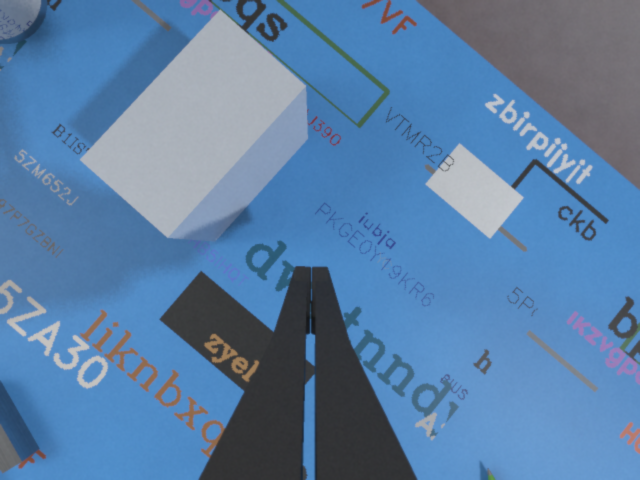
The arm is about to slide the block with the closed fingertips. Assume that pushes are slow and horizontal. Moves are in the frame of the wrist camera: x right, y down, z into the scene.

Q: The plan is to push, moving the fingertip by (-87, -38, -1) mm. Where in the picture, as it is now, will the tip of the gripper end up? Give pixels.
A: (123, 192)

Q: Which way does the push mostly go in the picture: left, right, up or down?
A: left

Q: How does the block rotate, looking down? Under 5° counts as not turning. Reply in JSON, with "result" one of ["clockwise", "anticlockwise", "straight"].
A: {"result": "clockwise"}
